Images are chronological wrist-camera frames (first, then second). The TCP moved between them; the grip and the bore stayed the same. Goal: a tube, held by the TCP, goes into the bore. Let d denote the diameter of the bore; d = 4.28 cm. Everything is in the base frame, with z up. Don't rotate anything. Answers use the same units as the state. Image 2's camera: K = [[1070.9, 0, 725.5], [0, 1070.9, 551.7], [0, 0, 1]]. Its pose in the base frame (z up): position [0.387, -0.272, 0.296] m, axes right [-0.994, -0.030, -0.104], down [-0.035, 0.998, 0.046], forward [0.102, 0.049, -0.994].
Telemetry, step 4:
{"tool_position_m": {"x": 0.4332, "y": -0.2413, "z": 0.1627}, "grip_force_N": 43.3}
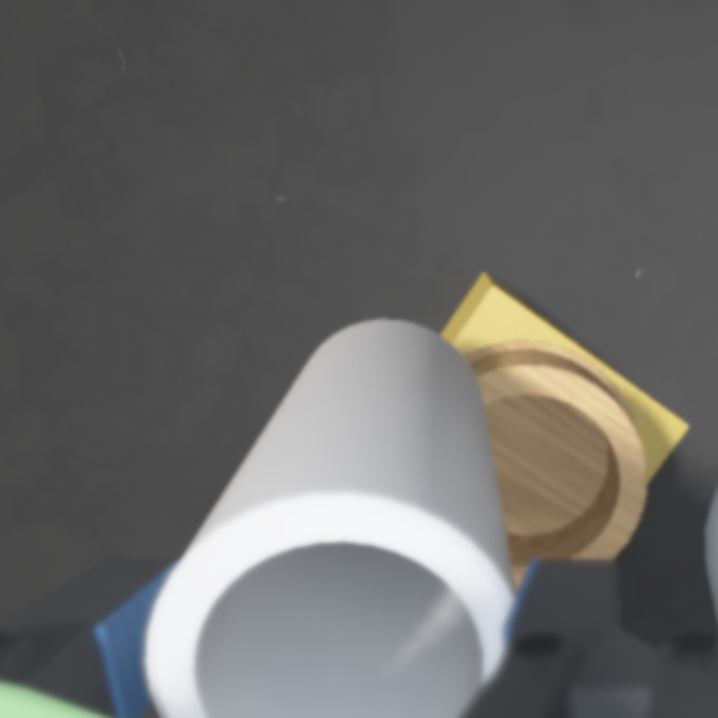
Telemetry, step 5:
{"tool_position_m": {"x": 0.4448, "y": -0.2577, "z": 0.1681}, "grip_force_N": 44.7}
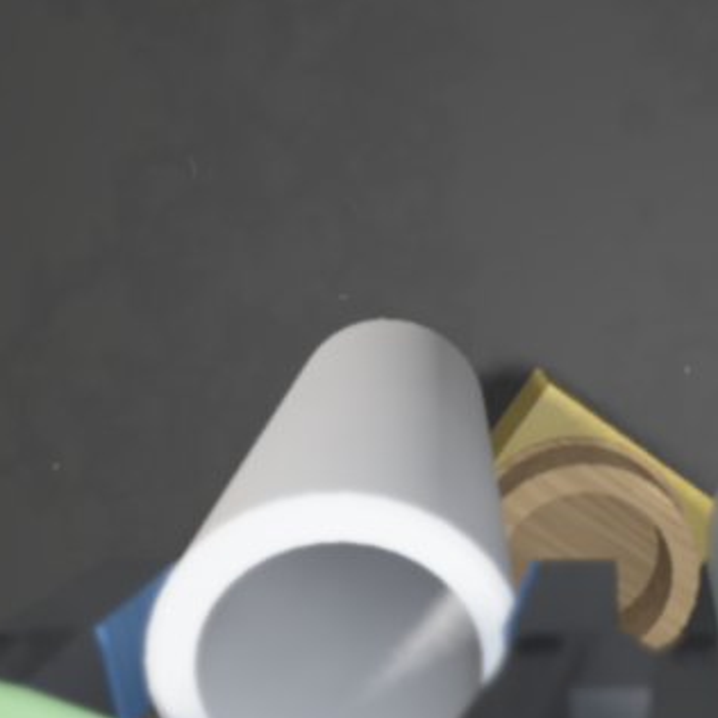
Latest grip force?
44.7 N

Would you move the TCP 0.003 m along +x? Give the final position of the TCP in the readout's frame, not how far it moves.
{"x": 0.4478, "y": -0.2577, "z": 0.1681}

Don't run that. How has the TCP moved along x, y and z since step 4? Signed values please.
{"x": 0.0116, "y": -0.0164, "z": 0.0054}
